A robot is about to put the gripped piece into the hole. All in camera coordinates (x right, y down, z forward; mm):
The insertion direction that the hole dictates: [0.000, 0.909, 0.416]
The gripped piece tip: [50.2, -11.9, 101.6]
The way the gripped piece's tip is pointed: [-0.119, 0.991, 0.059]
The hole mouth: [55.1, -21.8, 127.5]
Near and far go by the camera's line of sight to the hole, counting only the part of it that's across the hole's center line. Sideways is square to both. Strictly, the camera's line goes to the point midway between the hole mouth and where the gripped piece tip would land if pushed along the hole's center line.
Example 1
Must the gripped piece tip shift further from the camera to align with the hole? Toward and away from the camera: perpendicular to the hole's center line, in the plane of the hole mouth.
yes
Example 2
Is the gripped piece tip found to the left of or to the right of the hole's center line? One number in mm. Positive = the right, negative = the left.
7
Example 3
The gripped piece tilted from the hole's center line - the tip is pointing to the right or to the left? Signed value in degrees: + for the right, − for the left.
2.7
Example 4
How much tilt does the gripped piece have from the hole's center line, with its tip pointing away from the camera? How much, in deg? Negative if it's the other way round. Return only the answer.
-22.0
